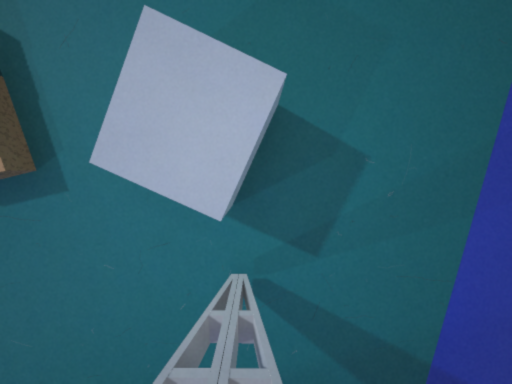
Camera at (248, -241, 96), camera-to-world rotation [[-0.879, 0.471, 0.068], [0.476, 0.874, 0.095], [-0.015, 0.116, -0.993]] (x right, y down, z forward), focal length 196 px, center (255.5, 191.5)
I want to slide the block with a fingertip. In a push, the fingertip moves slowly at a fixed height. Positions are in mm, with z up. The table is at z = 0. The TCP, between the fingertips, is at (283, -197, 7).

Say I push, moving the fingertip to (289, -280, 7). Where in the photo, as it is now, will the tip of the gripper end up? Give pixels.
(136, 134)

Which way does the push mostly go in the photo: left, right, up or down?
up

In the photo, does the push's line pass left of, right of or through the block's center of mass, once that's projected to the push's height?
Left of it

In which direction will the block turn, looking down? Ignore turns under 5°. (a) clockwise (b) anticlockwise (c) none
a
